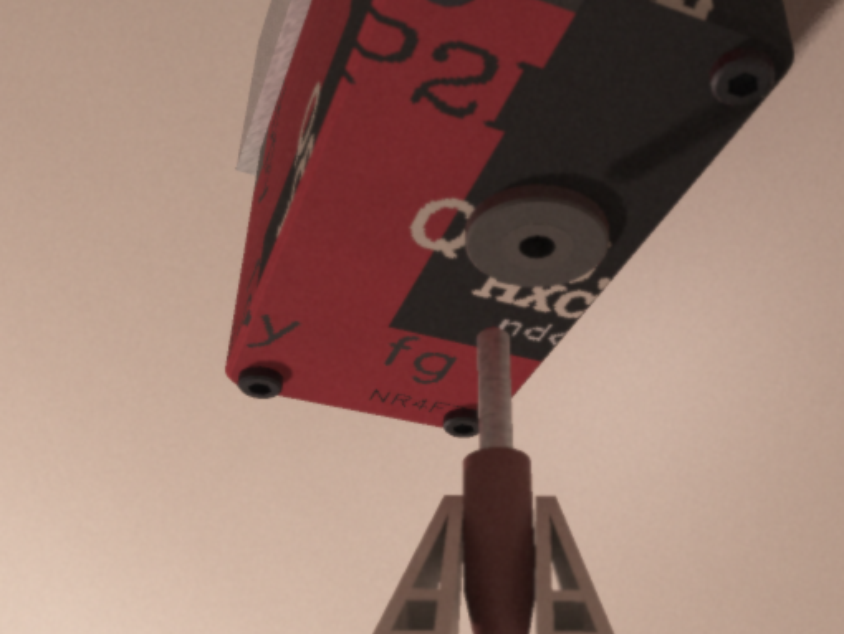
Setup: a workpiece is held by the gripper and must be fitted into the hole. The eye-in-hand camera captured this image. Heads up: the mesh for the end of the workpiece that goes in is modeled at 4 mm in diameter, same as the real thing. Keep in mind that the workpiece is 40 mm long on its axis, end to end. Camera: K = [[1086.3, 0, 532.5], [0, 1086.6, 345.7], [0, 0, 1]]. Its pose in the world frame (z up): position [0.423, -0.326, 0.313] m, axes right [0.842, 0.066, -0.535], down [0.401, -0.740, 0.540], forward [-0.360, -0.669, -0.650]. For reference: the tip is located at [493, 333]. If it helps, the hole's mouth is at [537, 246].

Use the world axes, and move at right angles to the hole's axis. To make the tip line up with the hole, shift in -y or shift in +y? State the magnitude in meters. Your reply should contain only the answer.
+y, 0.0036 m
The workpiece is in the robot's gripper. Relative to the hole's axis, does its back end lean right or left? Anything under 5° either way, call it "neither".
neither
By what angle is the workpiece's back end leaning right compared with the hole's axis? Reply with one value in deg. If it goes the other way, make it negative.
1
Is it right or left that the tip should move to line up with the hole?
Right
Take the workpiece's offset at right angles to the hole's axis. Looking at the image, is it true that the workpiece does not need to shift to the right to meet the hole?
No
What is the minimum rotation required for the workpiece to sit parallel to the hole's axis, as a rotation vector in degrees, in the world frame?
[0, -1, 0]
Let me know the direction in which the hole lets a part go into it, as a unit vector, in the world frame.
[-0.55, 0.25, -0.80]
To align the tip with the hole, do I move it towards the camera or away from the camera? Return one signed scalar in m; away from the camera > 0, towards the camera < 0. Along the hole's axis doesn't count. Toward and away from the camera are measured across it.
-0.0034
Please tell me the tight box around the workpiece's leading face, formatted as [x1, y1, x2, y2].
[482, 327, 504, 339]
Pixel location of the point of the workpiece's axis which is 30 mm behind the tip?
[499, 560]
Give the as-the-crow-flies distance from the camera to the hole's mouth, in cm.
13.9 cm
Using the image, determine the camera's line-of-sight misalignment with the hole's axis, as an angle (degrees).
52°
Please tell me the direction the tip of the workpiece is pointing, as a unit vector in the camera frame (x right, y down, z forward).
[-0.04, -0.84, 0.55]
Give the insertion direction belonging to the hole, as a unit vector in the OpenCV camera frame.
[-0.02, -0.84, 0.55]
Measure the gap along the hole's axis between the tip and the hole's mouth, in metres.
0.0110 m
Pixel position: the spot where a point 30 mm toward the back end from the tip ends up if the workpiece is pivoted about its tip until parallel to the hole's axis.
[492, 561]
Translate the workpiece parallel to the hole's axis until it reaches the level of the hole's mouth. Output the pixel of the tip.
[493, 263]
